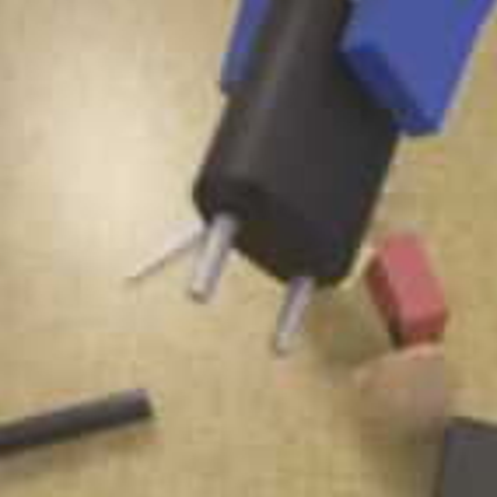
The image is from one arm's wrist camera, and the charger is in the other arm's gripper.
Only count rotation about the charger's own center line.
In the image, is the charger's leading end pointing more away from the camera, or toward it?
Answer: toward
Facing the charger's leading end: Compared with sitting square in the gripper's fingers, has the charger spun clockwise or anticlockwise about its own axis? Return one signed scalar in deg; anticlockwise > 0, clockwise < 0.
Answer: 13
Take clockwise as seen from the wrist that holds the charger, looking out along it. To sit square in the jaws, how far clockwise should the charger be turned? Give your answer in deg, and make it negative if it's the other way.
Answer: -13
